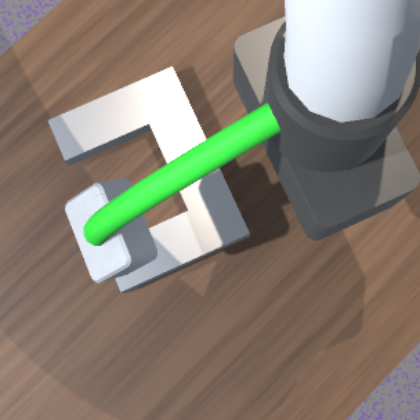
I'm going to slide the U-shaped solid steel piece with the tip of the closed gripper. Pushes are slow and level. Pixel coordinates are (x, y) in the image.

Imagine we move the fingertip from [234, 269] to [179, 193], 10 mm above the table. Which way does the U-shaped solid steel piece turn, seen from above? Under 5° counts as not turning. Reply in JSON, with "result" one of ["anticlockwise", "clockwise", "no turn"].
{"result": "no turn"}
